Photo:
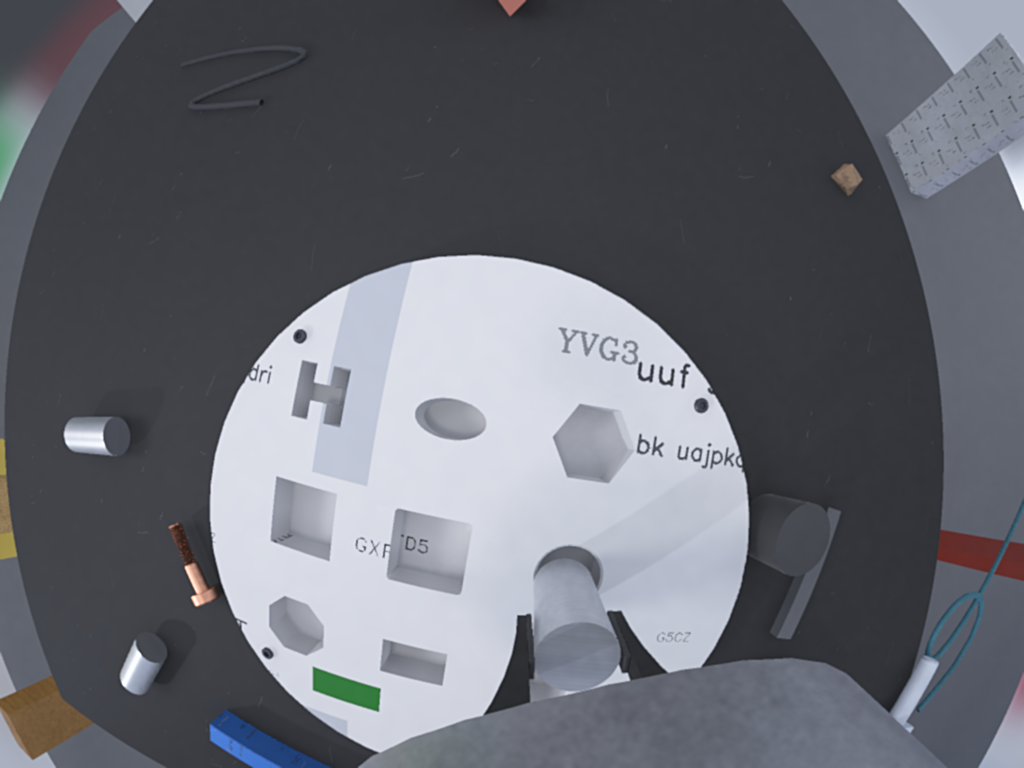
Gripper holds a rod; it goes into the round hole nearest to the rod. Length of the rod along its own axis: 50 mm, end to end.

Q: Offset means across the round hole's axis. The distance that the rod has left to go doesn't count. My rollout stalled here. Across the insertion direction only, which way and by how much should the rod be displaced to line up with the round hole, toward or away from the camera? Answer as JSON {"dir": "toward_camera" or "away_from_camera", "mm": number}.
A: {"dir": "toward_camera", "mm": 2}
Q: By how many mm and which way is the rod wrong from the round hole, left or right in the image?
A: 3 mm left
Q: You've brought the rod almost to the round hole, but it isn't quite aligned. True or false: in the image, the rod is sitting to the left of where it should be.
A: True
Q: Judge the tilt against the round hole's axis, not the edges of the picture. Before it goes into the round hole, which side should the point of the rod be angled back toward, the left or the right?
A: It should be angled back toward the left.
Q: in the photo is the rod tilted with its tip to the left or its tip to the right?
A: right
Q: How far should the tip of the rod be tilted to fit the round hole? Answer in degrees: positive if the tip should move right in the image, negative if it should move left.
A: -2°
